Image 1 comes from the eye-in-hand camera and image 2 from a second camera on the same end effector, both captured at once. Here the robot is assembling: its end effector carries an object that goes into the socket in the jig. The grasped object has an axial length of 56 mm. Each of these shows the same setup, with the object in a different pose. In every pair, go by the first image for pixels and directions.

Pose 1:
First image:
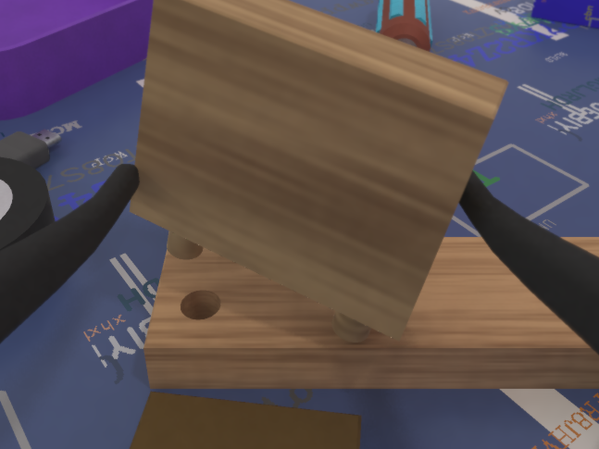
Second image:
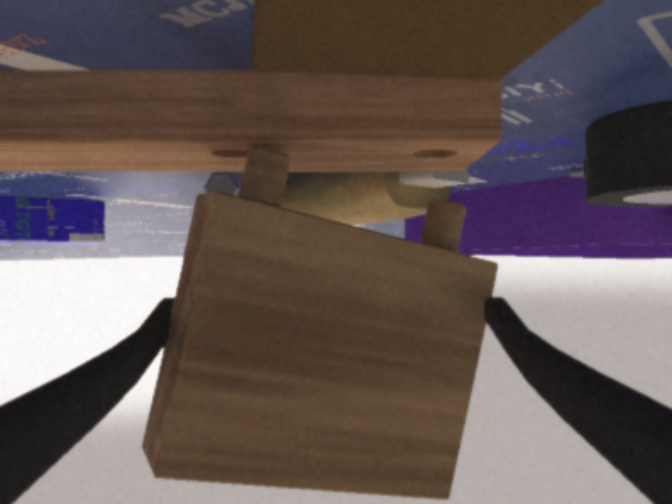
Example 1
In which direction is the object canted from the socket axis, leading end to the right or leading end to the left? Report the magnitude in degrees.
12° left

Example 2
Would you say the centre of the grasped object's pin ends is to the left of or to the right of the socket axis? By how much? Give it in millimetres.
5.5 mm left

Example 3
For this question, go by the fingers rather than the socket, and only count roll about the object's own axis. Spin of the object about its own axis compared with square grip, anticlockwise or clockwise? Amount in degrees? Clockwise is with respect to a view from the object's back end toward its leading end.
24° clockwise
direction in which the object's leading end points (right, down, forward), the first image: [-0.21, 0.83, 0.51]

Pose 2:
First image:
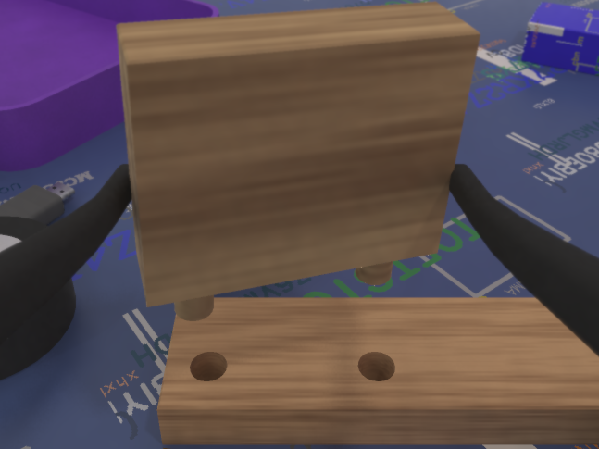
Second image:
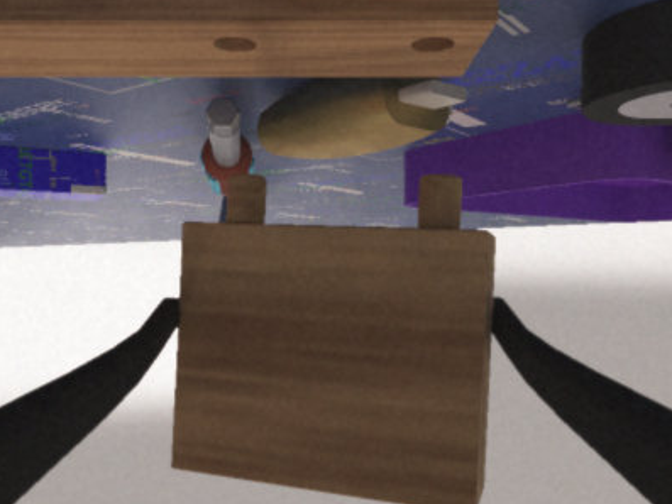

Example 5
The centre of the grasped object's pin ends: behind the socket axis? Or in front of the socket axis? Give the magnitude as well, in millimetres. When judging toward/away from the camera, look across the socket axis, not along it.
2.9 mm in front

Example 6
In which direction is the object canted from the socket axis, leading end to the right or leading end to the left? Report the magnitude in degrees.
3° left

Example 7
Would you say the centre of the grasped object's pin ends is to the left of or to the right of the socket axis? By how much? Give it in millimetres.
1.1 mm left

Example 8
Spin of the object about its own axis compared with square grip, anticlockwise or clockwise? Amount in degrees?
18° anticlockwise
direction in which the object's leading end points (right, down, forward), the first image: [-0.05, 0.86, 0.51]

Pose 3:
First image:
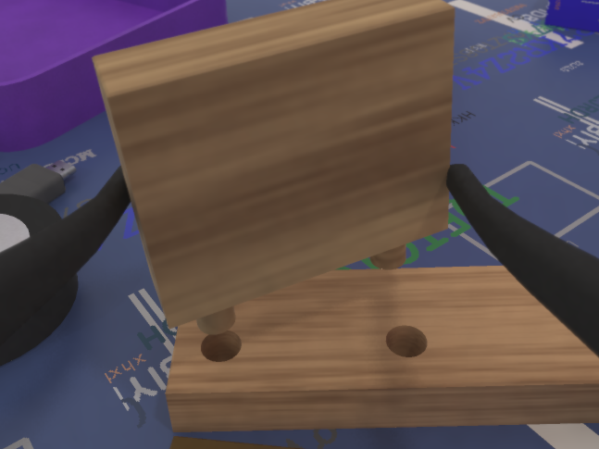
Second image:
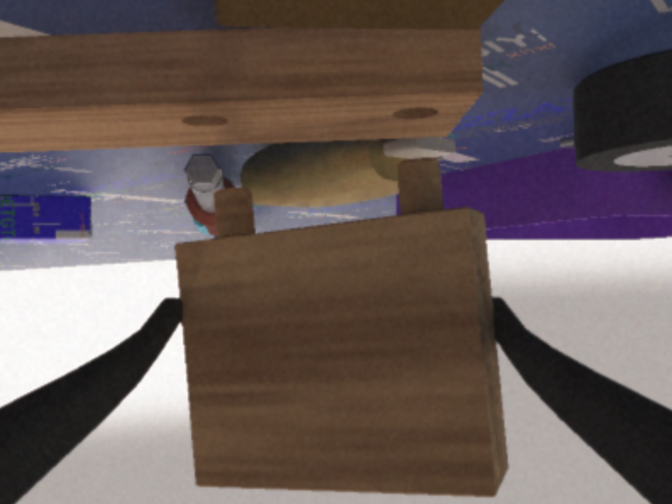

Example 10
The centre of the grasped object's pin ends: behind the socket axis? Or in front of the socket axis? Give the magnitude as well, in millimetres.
5.1 mm behind

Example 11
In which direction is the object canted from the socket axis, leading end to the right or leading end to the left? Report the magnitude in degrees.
3° right

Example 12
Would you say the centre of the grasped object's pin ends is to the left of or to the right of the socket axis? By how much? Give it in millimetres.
1.2 mm left

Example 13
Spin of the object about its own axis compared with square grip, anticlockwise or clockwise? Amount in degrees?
22° anticlockwise
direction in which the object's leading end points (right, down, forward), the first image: [0.09, 0.85, 0.52]

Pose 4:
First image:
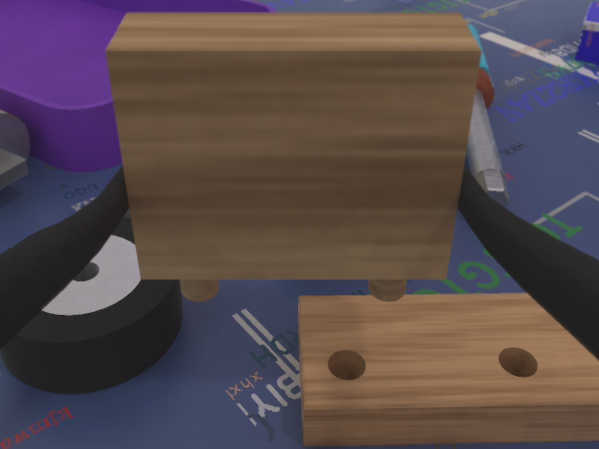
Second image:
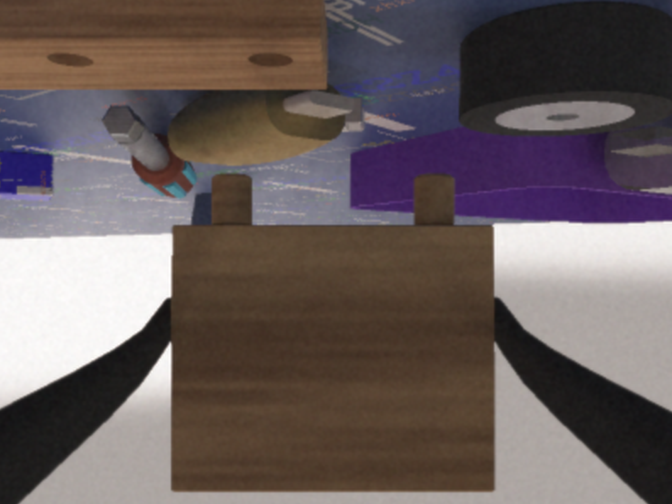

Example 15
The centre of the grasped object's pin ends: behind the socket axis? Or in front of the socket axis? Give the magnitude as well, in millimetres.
5.0 mm in front

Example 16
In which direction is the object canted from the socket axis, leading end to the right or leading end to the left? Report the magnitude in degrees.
0°

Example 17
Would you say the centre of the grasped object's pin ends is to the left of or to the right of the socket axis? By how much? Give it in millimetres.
29.6 mm left

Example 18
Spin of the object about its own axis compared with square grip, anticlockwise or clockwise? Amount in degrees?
0°
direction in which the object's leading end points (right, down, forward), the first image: [0.00, 0.85, 0.52]
